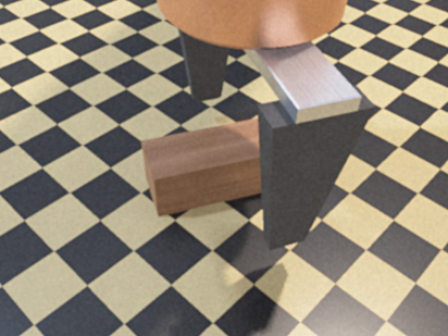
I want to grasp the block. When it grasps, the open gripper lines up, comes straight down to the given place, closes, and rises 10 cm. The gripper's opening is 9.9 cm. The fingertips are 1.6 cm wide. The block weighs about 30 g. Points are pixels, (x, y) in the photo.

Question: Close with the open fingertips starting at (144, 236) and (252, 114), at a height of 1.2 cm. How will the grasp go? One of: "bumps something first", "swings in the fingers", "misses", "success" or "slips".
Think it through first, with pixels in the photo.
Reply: Way in: clear.
The fingers overlap it by 1.4 cm from their tips.
Width at the pads: 5.8 cm
Once gripped, the pads press on it head-on.
Weight: about 30 g
Center of mass: (221, 163), 0.8 cm horizontally from the middle of where it's gripped
The pads can hold that.
Answer: success
